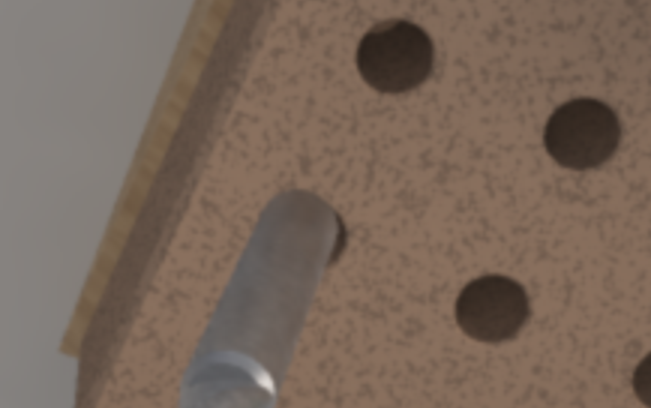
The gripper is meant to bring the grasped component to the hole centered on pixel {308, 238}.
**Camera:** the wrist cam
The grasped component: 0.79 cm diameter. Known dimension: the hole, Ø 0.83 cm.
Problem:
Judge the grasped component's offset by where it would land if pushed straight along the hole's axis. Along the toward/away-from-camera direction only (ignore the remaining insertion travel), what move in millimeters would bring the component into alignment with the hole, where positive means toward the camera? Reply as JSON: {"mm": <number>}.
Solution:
{"mm": -7.8}

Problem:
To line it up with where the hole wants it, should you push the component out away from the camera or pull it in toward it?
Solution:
Push out

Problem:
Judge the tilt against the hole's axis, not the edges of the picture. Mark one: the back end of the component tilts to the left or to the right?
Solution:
left

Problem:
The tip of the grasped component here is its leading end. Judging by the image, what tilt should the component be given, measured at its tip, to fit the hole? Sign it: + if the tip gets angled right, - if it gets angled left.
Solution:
-11.0°

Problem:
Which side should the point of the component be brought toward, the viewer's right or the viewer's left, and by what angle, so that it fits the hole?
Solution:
The viewer's left, 11.0°

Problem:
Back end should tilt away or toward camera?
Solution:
away

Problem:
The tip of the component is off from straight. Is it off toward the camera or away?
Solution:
away

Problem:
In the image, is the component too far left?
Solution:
Yes
